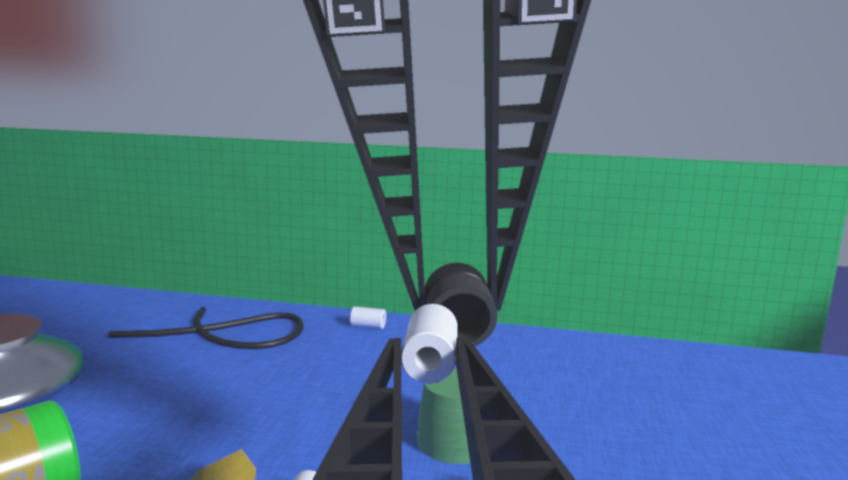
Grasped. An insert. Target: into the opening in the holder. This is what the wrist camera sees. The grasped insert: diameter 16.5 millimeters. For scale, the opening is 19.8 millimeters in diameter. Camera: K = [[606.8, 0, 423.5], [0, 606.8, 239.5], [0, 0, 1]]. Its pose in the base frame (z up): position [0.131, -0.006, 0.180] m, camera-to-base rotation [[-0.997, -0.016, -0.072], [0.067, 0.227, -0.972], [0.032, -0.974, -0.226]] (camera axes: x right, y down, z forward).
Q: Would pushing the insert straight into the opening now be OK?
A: No. Tilt the insert's tail end 6 deg right and 10 deg away from the camera, pivoting on its tip. Shift the insert 10.8 mm right and 3.4 mm away from the camera. Then guide it straight in.
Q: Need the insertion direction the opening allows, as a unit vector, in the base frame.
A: [0.00, -0.99, 0.12]
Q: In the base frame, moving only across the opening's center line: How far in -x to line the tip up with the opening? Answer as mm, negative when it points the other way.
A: 11.3
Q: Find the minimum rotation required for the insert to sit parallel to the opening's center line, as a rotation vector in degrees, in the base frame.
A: [-8, 1, 8]
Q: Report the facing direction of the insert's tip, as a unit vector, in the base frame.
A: [-0.13, -0.99, -0.02]
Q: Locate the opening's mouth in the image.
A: (462, 318)
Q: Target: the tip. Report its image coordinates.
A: (432, 327)
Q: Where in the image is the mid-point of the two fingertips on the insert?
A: (428, 350)
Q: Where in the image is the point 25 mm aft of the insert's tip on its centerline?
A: (428, 356)
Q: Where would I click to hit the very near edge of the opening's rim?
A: (457, 294)
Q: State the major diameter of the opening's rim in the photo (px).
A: 56 px
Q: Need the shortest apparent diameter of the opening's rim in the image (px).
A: 49 px
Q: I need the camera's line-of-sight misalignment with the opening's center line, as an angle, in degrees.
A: 29 deg
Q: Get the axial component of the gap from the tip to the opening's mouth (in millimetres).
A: 7.8 mm
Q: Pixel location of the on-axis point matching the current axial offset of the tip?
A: (465, 329)
